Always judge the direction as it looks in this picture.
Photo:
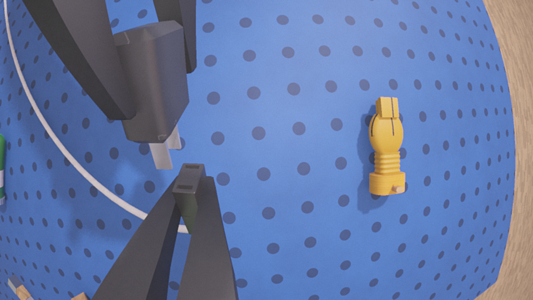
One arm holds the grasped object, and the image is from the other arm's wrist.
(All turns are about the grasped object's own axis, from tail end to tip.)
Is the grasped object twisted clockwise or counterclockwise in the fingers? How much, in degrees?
16 degrees counterclockwise
